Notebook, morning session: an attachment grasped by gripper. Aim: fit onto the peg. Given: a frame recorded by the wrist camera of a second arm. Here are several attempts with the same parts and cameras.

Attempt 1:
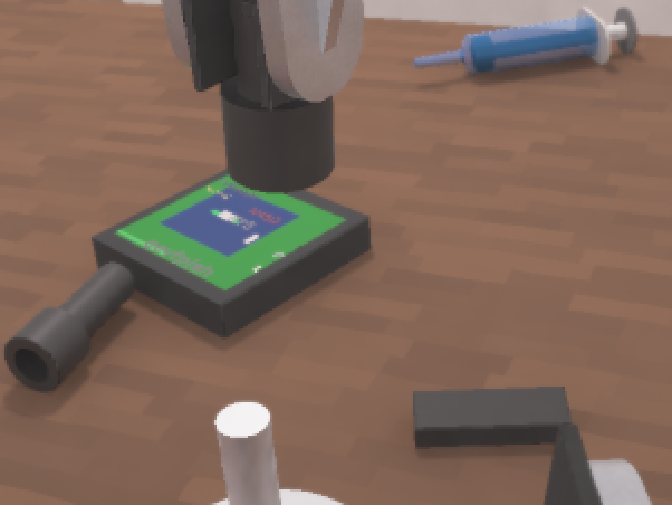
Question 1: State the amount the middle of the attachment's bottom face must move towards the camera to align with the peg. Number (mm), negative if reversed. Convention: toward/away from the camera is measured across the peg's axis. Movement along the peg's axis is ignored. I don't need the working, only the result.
-5.2

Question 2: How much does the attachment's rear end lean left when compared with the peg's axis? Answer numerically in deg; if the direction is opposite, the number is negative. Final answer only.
-2

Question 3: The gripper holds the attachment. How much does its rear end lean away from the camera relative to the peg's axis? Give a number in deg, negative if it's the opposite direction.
-3
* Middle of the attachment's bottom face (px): (281, 166)

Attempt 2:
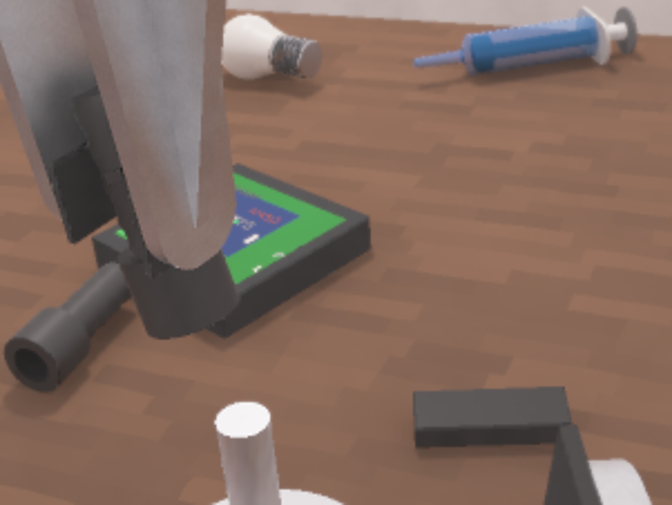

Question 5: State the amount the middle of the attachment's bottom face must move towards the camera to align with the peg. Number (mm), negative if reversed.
-1.1

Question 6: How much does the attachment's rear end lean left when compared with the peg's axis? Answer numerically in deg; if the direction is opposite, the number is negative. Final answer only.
+12

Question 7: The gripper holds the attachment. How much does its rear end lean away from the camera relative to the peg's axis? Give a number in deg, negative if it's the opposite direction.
+13
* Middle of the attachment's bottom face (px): (193, 315)

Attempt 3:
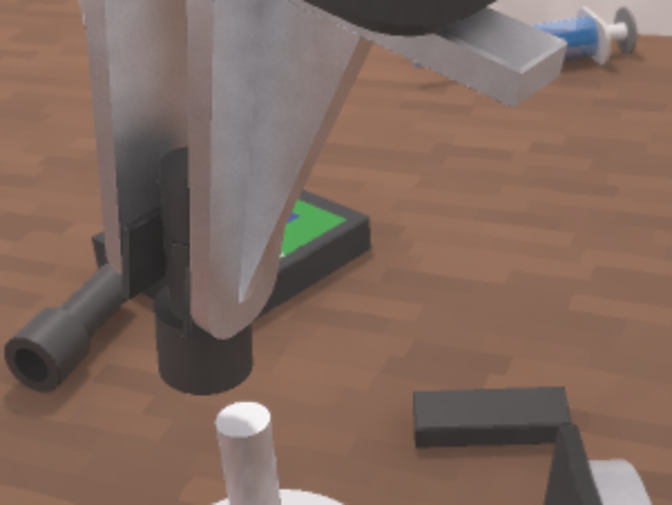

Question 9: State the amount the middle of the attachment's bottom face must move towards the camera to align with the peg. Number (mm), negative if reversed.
+3.1

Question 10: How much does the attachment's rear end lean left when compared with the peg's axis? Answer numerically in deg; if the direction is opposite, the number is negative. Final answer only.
-5

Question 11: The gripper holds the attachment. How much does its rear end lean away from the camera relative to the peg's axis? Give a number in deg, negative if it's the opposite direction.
-2
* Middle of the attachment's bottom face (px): (205, 365)
